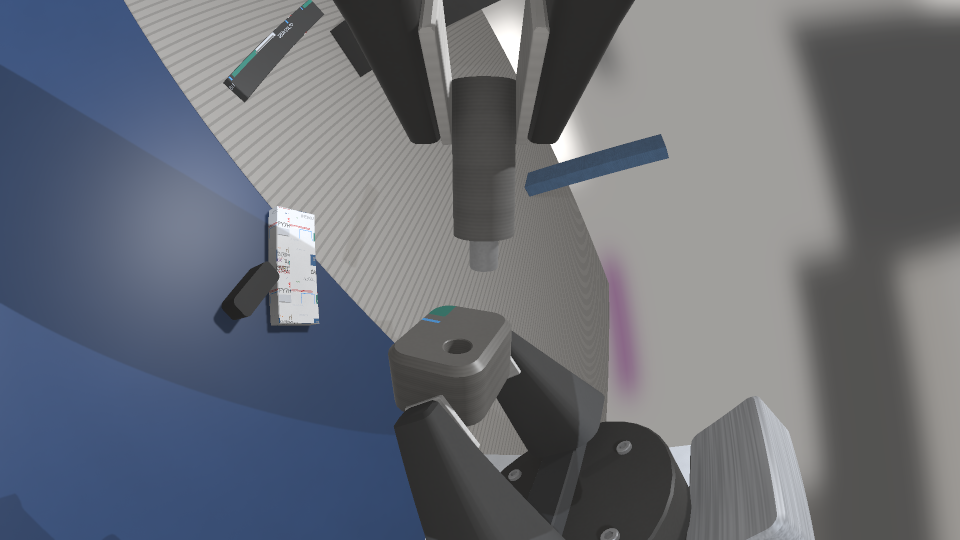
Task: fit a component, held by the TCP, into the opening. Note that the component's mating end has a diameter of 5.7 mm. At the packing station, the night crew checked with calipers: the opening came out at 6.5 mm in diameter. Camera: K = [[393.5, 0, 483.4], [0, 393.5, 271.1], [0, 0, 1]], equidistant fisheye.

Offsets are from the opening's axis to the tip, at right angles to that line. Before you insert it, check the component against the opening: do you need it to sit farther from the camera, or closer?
Farther

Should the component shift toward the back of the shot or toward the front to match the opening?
Toward the back

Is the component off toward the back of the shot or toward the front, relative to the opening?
Toward the front

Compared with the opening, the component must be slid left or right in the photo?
Left
